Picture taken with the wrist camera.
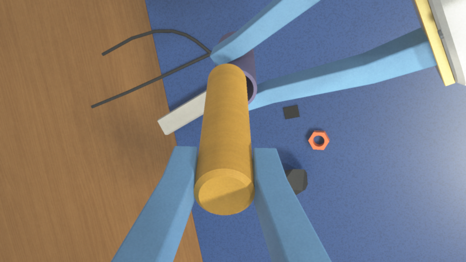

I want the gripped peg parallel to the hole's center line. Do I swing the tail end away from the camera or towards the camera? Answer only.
Away
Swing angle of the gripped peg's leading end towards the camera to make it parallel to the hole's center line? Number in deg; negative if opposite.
2
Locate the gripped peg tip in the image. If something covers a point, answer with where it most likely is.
(227, 80)
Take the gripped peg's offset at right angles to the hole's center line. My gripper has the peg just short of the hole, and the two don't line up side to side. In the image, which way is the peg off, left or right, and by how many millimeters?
Left, 5.0 mm
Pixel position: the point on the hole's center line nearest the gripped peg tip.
(234, 94)
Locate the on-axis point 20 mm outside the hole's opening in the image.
(234, 105)
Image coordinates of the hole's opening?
(234, 89)
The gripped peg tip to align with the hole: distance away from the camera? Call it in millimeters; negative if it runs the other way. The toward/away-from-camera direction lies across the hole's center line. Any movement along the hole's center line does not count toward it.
10.1
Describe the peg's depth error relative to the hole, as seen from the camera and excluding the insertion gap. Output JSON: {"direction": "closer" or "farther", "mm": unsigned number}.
{"direction": "closer", "mm": 10.1}
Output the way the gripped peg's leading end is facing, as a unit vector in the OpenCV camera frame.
[0.00, -0.52, 0.85]
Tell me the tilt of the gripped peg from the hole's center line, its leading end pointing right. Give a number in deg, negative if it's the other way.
-1
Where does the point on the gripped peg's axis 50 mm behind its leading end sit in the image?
(226, 121)
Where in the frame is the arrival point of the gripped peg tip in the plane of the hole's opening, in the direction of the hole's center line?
(227, 75)
